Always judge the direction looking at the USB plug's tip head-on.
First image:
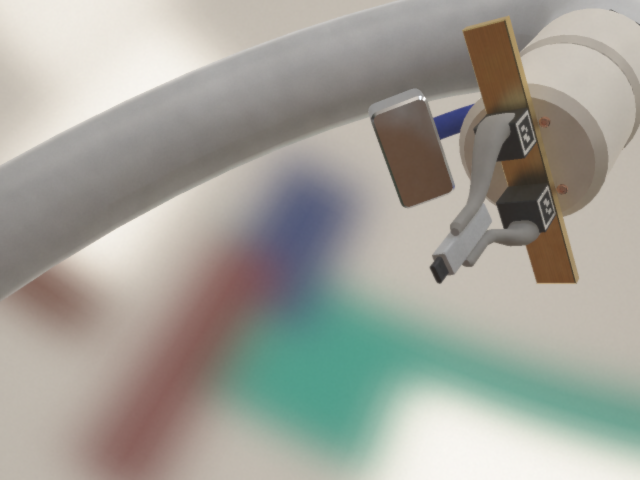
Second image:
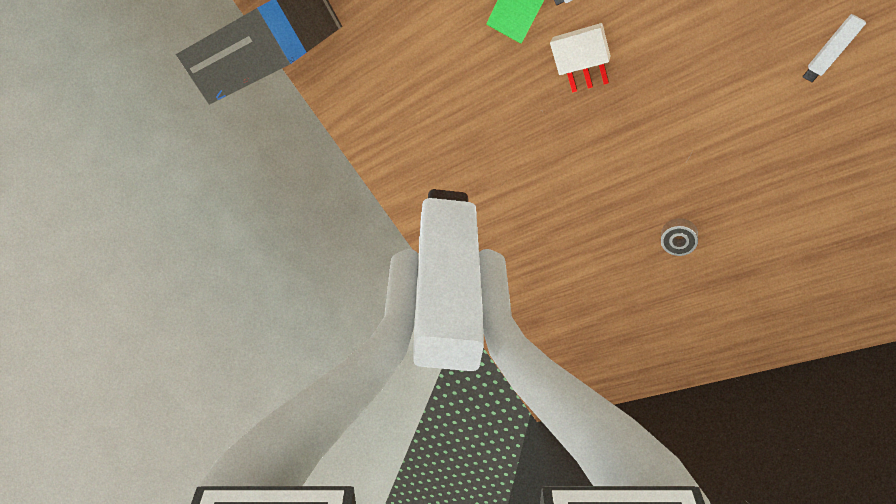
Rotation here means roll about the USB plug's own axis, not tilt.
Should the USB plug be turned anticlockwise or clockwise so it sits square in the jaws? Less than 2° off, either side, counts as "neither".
clockwise
